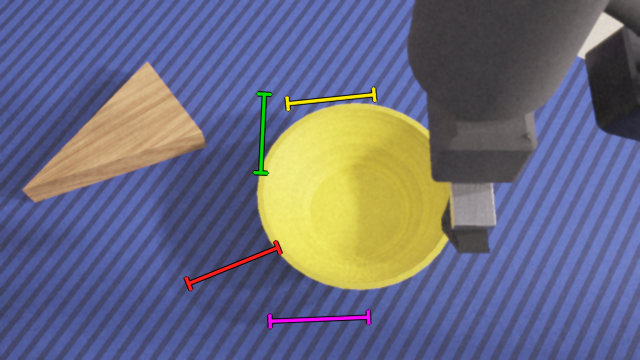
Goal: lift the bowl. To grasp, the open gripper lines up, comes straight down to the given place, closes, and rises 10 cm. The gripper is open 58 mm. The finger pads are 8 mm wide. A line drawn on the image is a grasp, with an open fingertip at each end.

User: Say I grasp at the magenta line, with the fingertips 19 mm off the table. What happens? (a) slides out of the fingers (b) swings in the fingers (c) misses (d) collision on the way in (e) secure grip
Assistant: c
